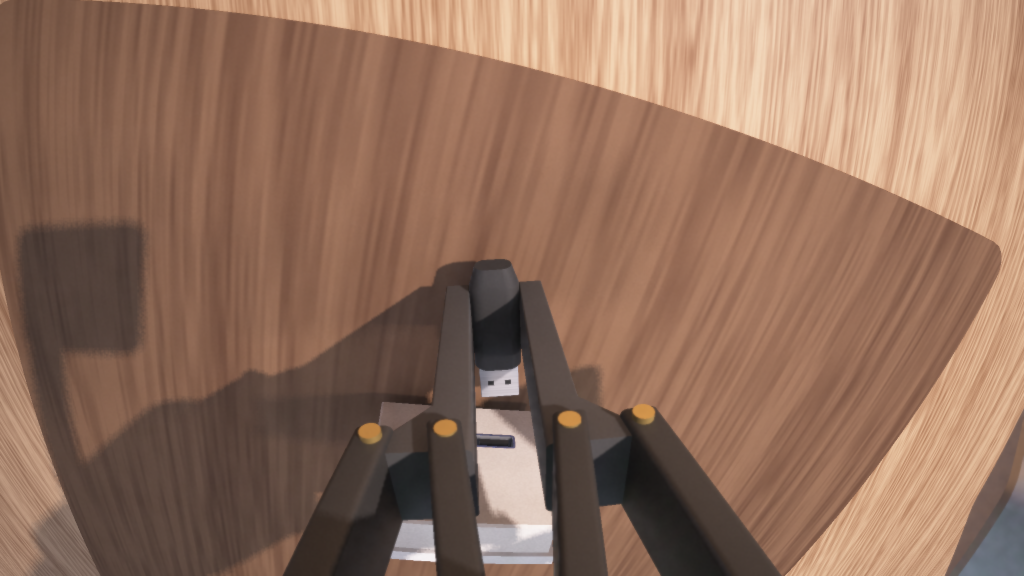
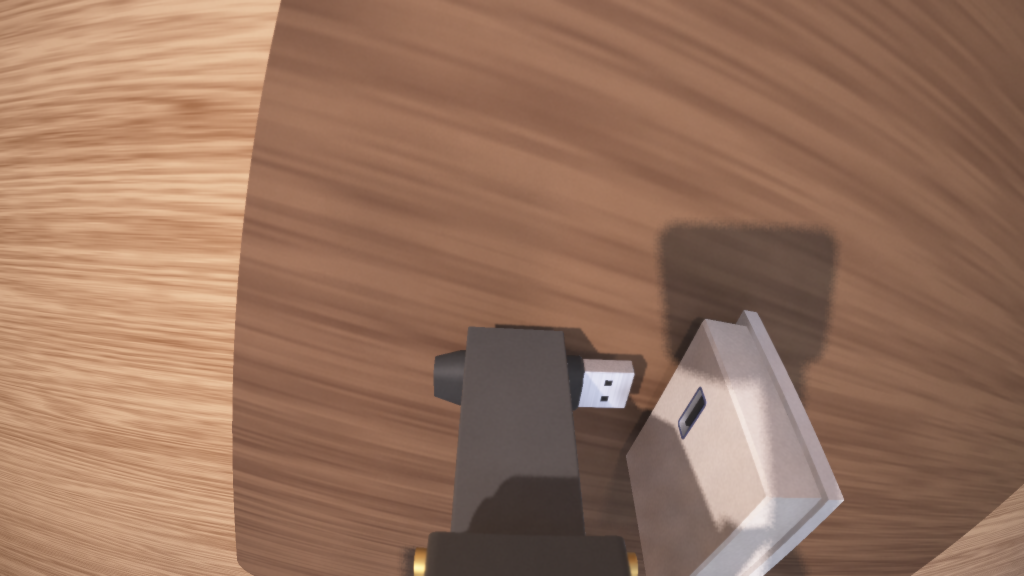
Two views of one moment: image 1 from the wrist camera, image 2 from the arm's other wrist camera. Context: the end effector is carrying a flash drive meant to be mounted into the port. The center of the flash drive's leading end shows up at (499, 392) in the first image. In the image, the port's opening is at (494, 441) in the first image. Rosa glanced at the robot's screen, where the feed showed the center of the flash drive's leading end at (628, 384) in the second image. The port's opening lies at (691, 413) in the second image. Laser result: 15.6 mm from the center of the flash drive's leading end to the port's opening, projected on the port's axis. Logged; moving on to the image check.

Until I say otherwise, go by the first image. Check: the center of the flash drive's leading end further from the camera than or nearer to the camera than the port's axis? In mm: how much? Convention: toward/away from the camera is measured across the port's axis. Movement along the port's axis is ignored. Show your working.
The first image: tip at (499, 392), port at (494, 441)
The second image: tip at (628, 384), port at (691, 413)
Let g be the gap along the axis, d the offset away from the first image's camera, and s the offset to the right in the first image
s ≈ -0.7 mm
In the first image it looks 15.9 mm out along the axis: 0.72 g + 0.69 d = 15.9
In the second image it looks -5.0 mm across the axis (down is positive): -0.81 d - 0.58 s = -5.0
Solving: g = 15.7 mm, d = 6.7 mm
Final answer: 6.7 mm further
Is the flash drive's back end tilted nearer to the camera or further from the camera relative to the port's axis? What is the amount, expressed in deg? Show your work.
If it were straight, the flash drive would be seen about 51° from end-on
It's seen about 51° from end-on
Its back end leans 51 - 51 = 0°
Final answer: 0°
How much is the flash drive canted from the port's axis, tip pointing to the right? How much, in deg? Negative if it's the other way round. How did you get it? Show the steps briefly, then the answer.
Tip at (499, 392)
30 mm back along its center line: (495, 312)
If it were straight, that would be at (512, 313)
The difference has a component of 16.6 px to the left
At about 3.41 px/mm, that's 16.6 / 3.41 = 4.9 mm
Its back end leans asin(4.9 / 30) = 9° that way, so its tip points to the right
Final answer: 9
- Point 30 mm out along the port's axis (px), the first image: (505, 369)
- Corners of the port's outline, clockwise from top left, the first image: (475, 435), (512, 436), (513, 447), (475, 445)
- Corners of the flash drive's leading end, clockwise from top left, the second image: (632, 360), (635, 373), (624, 408), (622, 395)
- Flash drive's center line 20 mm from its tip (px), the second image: (545, 382)
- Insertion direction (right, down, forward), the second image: [0.97, 0.18, 0.14]
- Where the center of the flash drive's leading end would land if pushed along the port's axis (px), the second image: (686, 392)
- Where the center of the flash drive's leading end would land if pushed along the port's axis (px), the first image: (494, 427)
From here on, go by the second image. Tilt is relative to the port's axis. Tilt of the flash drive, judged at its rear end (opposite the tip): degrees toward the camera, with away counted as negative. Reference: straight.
-7°
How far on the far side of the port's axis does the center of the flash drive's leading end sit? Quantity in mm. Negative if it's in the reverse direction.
4.5
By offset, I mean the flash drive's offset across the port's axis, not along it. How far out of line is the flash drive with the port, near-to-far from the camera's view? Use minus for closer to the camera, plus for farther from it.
+4.5 mm
